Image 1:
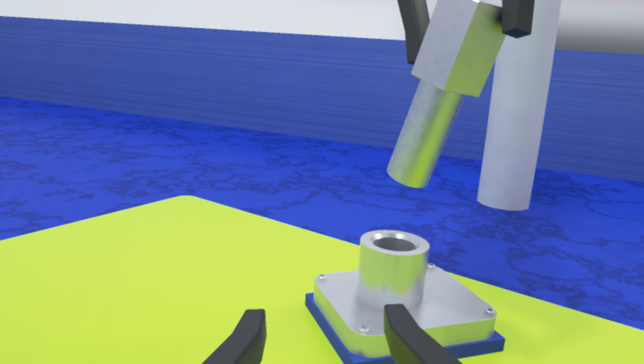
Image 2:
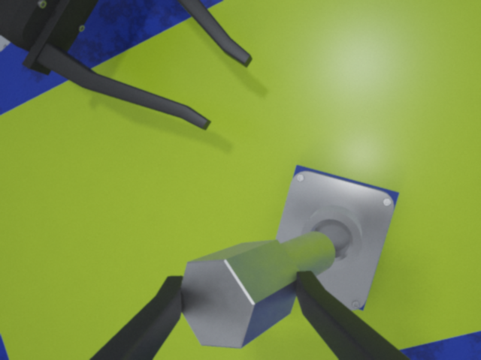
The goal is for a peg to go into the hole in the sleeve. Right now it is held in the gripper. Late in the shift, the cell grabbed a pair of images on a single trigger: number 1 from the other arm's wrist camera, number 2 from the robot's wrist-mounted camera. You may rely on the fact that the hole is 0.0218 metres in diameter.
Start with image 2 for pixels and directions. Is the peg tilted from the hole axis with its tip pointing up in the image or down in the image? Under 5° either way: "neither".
neither

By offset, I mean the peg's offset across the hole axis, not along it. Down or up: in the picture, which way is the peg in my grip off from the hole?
up

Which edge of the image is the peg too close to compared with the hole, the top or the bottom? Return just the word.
top

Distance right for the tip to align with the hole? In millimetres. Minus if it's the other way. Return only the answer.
4.9

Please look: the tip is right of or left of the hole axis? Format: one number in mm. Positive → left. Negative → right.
4.9

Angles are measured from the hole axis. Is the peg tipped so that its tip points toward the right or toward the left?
Its tip points toward the right.

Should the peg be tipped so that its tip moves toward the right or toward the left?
Its tip should move toward the left.
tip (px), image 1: (407, 175)
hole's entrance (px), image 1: (394, 241)
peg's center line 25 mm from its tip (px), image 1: (426, 129)
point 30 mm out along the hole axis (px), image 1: (401, 185)
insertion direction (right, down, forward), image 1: [-0.06, 0.96, 0.27]
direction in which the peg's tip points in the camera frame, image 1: [-0.26, 0.83, 0.49]
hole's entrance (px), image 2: (330, 240)
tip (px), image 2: (315, 251)
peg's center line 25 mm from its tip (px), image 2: (293, 263)
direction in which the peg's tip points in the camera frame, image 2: [0.56, -0.07, 0.82]
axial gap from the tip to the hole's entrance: 36.0 mm
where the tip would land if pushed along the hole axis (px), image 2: (322, 238)
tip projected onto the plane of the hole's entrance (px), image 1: (399, 245)
